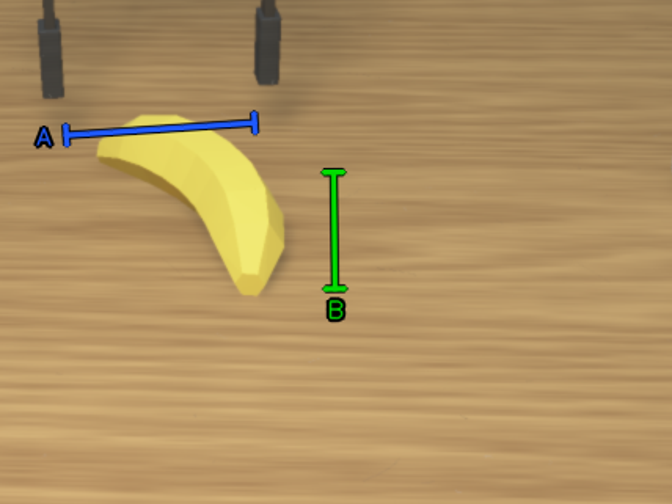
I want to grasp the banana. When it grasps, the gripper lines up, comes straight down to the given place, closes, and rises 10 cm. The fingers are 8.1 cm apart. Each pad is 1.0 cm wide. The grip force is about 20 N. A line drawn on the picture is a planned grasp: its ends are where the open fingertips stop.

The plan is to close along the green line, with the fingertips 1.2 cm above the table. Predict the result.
The fingers miss it, and close on air.
